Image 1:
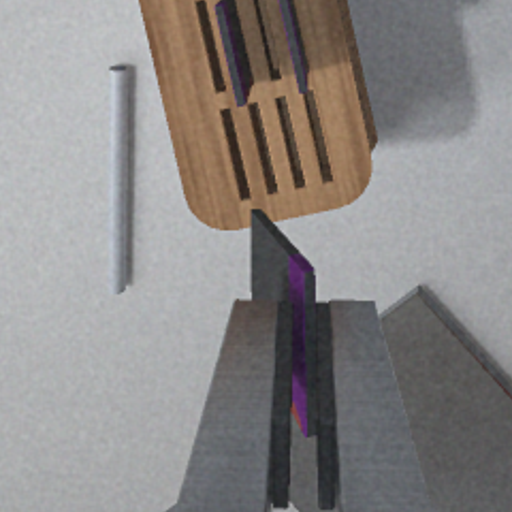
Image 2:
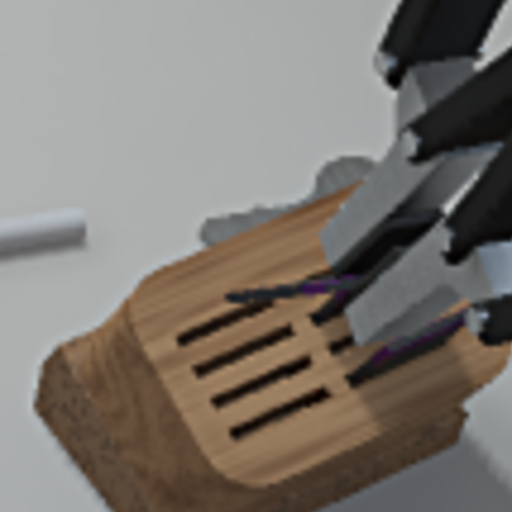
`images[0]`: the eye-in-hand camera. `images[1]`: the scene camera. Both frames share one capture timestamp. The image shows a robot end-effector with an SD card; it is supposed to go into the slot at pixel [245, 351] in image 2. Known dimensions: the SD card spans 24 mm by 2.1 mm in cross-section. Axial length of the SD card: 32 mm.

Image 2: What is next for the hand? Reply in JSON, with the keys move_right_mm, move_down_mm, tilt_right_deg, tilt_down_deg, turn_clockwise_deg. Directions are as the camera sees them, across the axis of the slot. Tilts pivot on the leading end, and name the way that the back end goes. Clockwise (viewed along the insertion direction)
{"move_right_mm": 9.0, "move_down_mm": -3.6, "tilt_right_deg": -12, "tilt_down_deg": -17, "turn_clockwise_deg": -13}
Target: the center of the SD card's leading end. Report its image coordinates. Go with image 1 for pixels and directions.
(255, 271)
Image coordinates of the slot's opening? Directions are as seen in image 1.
(263, 148)
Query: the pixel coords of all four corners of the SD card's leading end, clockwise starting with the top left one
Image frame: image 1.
(249, 209), (260, 208), (261, 334), (251, 335)
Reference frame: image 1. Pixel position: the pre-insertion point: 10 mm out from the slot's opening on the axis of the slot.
(260, 163)
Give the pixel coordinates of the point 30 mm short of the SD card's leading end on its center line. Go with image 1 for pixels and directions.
(306, 346)
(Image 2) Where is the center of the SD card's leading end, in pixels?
(278, 290)
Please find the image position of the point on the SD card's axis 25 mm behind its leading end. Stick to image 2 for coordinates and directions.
(356, 281)
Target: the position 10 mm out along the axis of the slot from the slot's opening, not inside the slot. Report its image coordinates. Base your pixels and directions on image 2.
(263, 333)
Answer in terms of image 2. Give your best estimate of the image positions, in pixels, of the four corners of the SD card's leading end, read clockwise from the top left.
(224, 293), (330, 276), (332, 287), (226, 304)
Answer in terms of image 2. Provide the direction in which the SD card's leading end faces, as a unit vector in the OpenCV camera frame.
[-0.39, 0.06, 0.92]
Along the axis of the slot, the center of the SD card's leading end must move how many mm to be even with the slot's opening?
41.2 mm
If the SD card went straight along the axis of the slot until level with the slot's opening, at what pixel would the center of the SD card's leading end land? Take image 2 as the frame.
(204, 364)
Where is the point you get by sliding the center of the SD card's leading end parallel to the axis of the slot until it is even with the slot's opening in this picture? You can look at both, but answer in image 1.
(267, 185)
